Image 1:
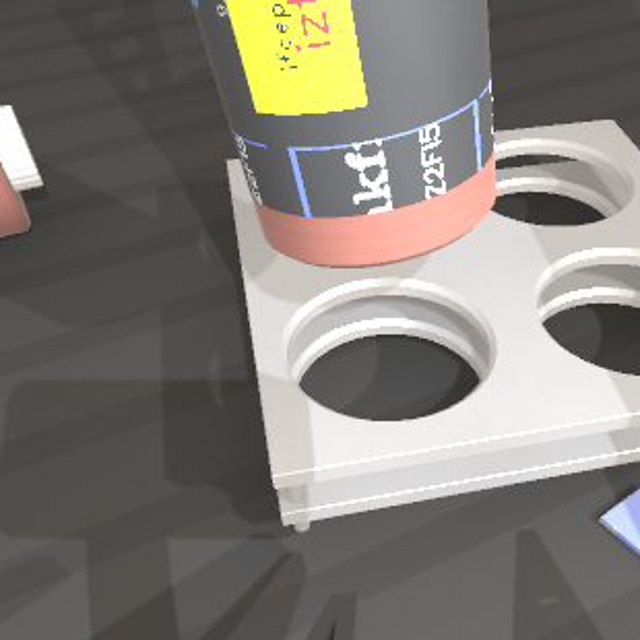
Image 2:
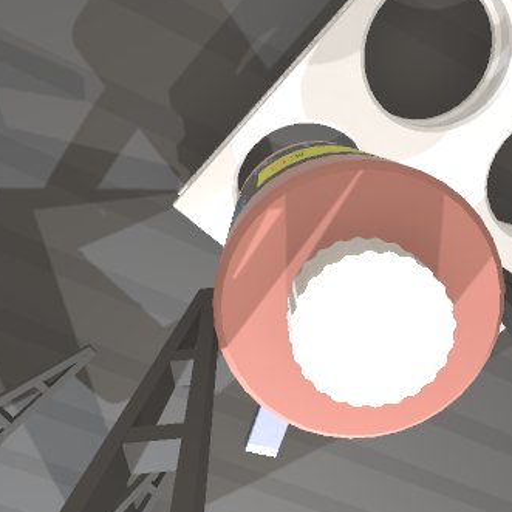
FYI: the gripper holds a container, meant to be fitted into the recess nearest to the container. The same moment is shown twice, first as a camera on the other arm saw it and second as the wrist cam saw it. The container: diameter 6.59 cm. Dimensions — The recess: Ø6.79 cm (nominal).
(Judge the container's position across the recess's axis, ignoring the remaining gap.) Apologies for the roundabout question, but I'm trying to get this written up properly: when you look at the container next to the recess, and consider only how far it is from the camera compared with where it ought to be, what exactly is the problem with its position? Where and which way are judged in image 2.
It's too close to the camera

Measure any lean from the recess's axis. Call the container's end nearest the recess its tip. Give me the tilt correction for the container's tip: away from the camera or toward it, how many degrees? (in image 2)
Toward the camera, 9°

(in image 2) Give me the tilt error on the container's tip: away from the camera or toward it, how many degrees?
Away from the camera, 9°
